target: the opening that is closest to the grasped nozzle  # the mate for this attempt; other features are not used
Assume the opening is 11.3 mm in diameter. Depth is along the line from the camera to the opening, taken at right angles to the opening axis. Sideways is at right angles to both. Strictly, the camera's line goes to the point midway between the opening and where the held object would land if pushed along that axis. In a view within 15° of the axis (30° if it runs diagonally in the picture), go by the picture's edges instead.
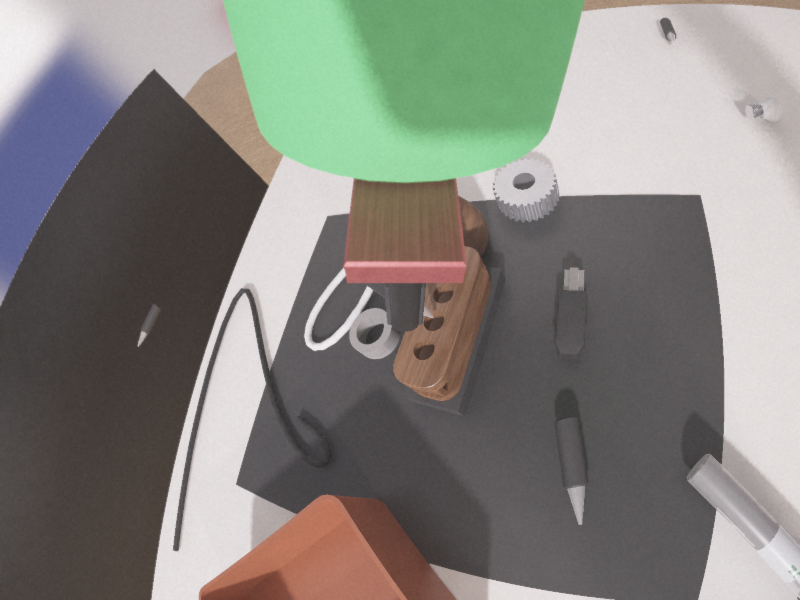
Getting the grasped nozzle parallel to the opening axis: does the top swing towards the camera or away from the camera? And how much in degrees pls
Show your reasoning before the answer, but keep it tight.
If it were straight, the grasped nozzle would be seen about 33° from end-on
It's seen about 39° from end-on
Its top leans 39 - 33 = 6° away from the camera, so its bottom points towards the camera
Answer: 6° towards

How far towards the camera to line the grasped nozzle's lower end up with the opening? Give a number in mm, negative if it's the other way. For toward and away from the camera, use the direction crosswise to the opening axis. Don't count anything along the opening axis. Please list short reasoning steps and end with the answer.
Bottom at (432, 316), opening at (433, 321)
Gap along the axis ≈ 3.8 mm
Pushed straight in, it lands at (434, 319)
Its miss has a component of 0.4 px away from the camera
Scale that way ≈ 1.64 px/mm
Offset = 0.4 / 1.64 = 0.2 mm
Answer: 0.2

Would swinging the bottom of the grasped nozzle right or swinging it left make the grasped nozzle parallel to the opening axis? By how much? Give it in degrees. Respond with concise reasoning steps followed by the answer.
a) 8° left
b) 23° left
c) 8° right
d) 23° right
Bottom at (432, 316)
10 mm back along its center line: (421, 308)
If it were straight, that would be at (424, 307)
The difference has a component of 2.8 px left
At about 2.06 px/mm, that's 2.8 / 2.06 = 1.4 mm
Its top leans asin(1.4 / 10) = 8° that way, so its bottom points right
Answer: a

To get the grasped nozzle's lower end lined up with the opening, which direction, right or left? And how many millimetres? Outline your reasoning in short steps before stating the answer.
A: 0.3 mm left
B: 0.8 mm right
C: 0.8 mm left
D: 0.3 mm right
Bottom at (432, 316), opening at (433, 321)
Gap along the axis ≈ 3.8 mm
Pushed straight in, it lands at (434, 319)
Its miss has a component of 1.6 px right
Scale that way ≈ 1.95 px/mm
Offset = 1.6 / 1.95 = 0.8 mm
Answer: C

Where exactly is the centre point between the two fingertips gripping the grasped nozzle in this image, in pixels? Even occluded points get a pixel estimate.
(404, 297)

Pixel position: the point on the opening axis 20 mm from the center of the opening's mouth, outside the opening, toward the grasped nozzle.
(418, 303)
